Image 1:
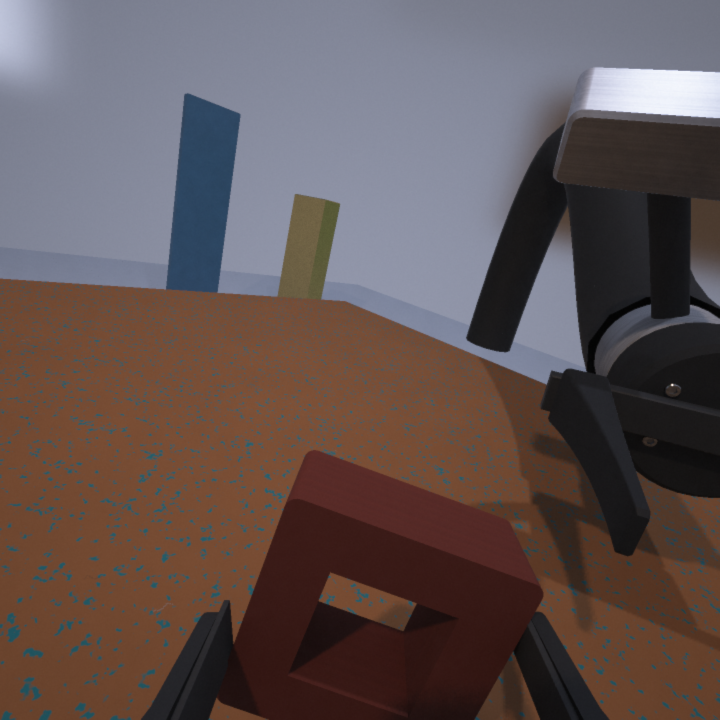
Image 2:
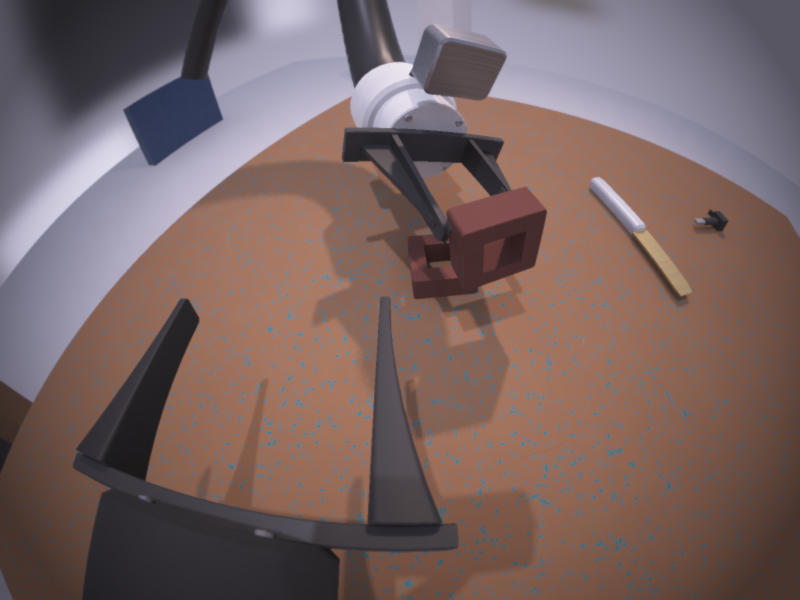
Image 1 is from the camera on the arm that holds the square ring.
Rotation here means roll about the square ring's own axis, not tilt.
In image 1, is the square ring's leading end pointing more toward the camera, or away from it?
Away

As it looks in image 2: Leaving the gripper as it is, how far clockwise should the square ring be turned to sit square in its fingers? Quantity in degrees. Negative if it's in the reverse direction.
21

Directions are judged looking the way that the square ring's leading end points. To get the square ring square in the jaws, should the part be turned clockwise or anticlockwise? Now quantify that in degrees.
Anticlockwise, 21°

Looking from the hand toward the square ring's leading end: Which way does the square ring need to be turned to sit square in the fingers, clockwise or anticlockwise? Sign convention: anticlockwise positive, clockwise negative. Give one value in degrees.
21

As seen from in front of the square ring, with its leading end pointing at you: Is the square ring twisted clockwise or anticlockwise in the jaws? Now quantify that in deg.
Anticlockwise, 21°
